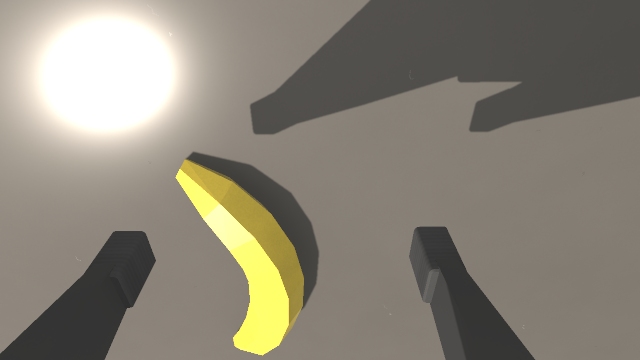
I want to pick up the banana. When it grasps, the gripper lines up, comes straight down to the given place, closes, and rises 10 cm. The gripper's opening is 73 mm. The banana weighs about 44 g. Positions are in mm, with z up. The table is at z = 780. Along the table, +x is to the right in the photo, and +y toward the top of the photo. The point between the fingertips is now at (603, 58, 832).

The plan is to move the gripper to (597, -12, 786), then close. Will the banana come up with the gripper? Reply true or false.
true

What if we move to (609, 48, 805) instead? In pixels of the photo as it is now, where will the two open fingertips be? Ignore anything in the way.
(205, 213) and (407, 210)

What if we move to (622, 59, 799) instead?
(240, 177) and (444, 174)

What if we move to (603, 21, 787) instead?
(212, 235) and (376, 232)

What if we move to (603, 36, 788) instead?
(205, 210) and (379, 207)

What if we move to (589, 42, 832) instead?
(119, 283) and (358, 280)

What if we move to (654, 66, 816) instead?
(333, 190) and (568, 187)
